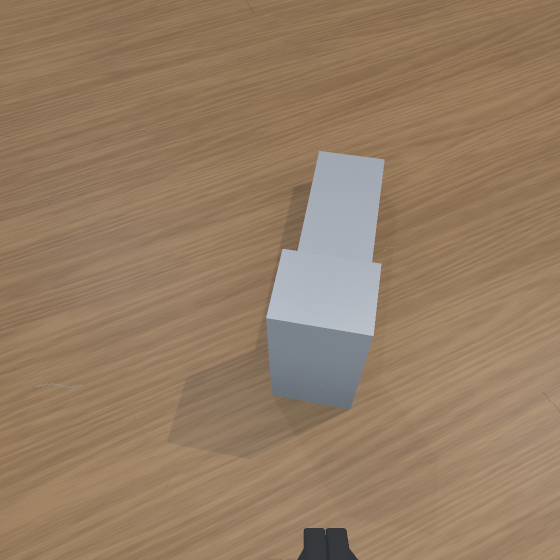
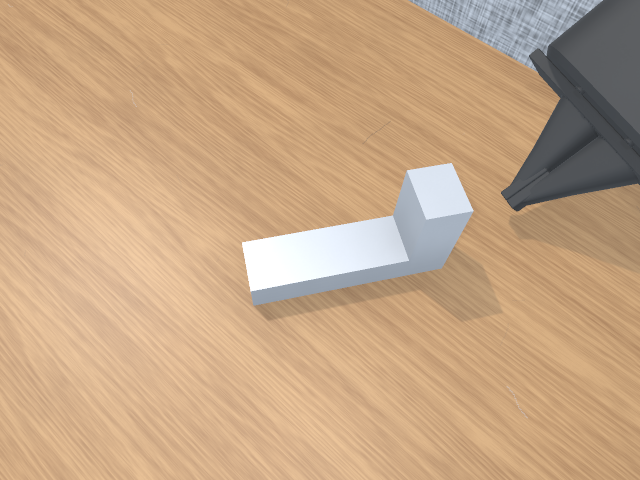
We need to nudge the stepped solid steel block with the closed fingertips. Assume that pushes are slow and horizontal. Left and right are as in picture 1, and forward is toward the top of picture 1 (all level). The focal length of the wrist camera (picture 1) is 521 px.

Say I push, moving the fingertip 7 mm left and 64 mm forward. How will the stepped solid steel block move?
It slides, and turns clockwise by about 5° (seen from above).
